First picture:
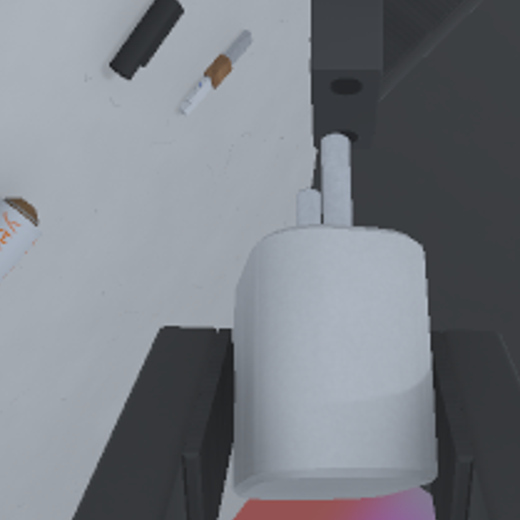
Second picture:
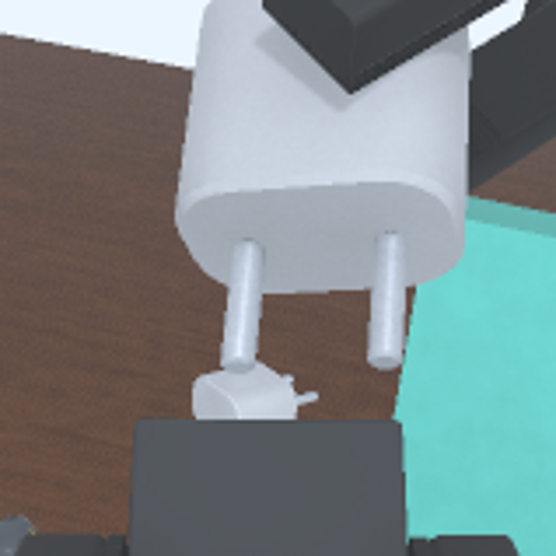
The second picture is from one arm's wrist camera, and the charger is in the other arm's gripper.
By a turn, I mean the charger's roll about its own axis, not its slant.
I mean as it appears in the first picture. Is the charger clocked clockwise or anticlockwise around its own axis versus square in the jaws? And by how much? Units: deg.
14° clockwise
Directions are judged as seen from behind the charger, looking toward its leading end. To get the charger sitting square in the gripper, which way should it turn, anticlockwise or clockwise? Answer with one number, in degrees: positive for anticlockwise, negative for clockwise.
14
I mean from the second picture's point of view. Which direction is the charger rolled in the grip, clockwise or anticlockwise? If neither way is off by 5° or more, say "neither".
Anticlockwise
